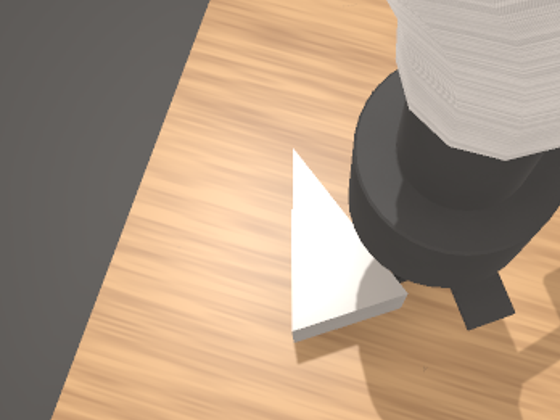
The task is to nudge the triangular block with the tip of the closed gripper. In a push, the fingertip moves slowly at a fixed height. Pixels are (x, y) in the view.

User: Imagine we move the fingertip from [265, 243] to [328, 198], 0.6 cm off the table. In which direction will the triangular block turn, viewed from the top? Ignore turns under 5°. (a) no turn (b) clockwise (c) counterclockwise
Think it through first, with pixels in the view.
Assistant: In the view, it goes mostly right.
The center of mass is at [329, 264]. Projected to the push's height, it's at [329, 270].
The push's line passes above the center of mass.
Pushing right, above the center of mass, turns it clockwise.
Answer: b
